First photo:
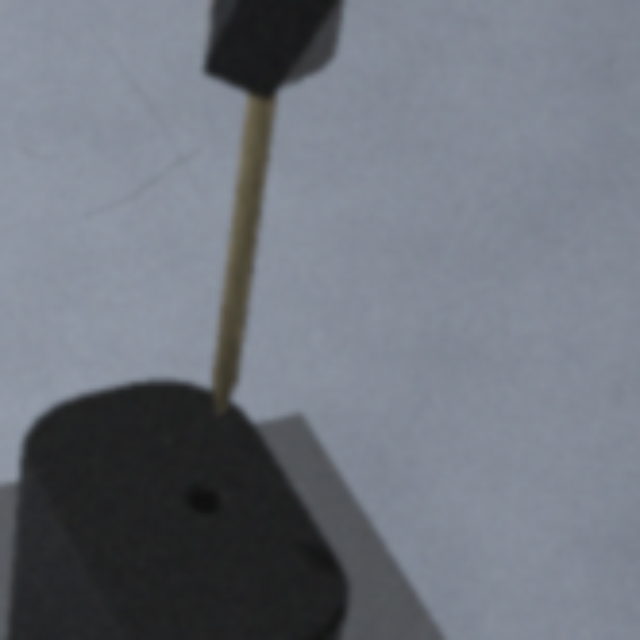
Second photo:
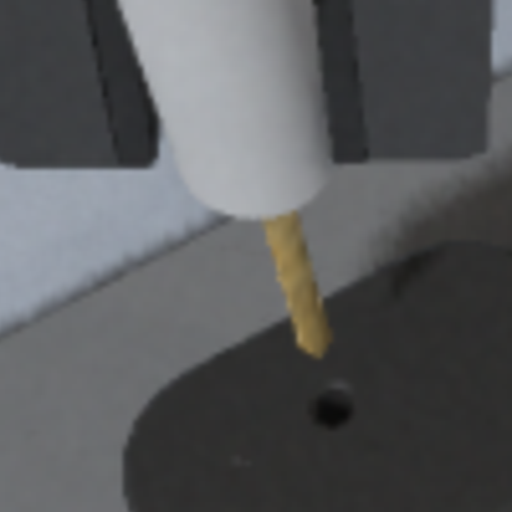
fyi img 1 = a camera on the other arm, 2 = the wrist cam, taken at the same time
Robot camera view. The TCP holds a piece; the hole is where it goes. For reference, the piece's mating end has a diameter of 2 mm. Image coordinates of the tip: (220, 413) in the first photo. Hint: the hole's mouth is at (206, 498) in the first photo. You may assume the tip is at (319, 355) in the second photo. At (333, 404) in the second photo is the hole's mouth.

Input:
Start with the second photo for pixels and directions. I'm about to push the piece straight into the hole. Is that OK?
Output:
Yes. It's lined up and straight, so guide it straight in.
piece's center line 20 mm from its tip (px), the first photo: (250, 183)
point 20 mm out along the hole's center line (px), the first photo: (241, 286)
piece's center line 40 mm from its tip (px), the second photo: (235, 58)
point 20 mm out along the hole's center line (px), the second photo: (299, 279)
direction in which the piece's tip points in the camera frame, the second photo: [0.02, 0.41, 0.91]
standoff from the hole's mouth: 8 mm
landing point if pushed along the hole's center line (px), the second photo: (332, 404)
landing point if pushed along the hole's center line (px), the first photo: (206, 497)
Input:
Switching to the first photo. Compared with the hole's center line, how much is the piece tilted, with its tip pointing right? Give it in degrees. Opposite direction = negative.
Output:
1
